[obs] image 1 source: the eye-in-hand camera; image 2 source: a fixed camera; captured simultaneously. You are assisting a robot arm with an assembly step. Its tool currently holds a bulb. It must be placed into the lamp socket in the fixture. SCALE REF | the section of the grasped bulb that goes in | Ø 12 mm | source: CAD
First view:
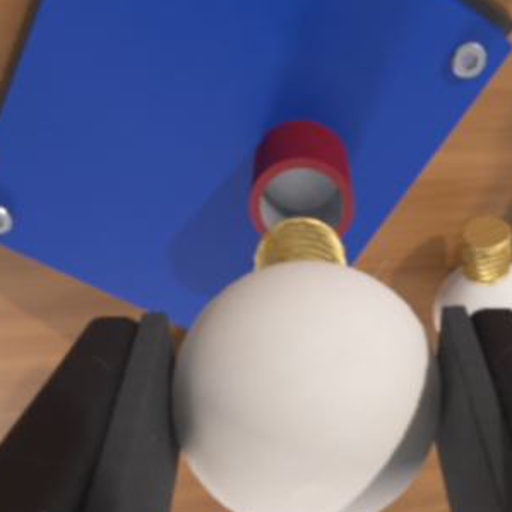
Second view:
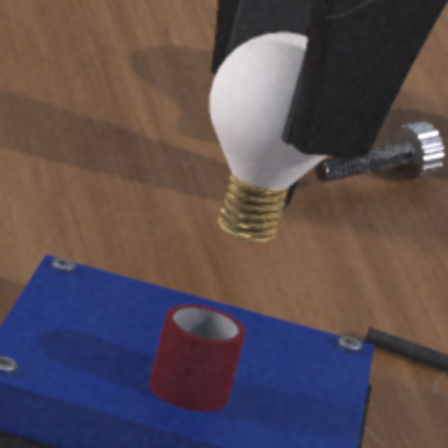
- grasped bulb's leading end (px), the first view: (300, 255)
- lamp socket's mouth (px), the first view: (301, 207)
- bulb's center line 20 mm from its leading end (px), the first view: (305, 348)
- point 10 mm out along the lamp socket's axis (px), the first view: (302, 238)
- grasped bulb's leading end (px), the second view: (246, 229)
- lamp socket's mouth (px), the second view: (205, 323)
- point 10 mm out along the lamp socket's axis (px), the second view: (216, 280)
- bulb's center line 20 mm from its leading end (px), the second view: (270, 139)
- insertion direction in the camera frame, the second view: [-0.16, 0.90, 0.41]
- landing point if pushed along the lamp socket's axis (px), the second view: (222, 323)
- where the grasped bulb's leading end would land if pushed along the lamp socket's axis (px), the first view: (298, 184)

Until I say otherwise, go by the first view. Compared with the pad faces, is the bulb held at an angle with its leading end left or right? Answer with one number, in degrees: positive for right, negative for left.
-1

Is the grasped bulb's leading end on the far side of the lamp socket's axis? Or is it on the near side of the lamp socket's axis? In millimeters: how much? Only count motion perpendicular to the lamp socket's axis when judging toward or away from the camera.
3.9 mm to the near side

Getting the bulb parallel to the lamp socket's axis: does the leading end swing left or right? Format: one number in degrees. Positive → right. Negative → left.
1

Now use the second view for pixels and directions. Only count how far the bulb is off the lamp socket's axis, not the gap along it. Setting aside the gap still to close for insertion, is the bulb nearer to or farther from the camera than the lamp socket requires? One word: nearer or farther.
farther

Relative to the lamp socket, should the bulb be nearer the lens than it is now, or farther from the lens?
Nearer

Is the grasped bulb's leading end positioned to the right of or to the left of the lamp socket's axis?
right

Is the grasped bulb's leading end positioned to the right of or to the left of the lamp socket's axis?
right
